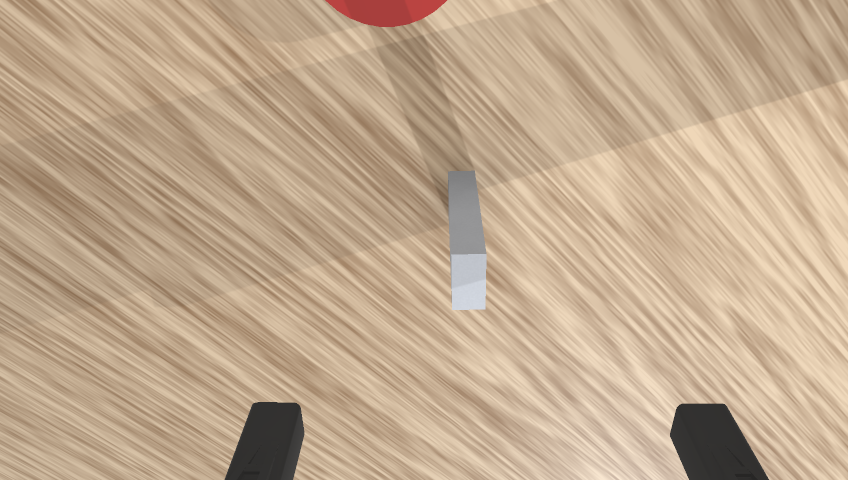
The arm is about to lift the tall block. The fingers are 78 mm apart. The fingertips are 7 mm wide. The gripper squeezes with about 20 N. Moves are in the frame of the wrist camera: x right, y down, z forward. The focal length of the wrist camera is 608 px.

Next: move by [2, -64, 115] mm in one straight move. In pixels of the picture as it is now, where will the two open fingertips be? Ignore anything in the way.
[366, 176] and [561, 175]

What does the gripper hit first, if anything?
Nothing

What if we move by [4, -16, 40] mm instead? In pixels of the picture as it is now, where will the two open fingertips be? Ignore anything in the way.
[346, 319] and [629, 319]

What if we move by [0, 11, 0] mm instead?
[303, 469] and [672, 470]

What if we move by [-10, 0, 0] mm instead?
[254, 418] and [622, 420]

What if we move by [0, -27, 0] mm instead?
[300, 290] and [669, 289]

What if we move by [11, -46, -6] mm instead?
[349, 200] and [736, 198]

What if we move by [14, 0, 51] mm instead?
[383, 368] and [647, 368]

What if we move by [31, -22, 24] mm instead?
[446, 302] and [757, 302]
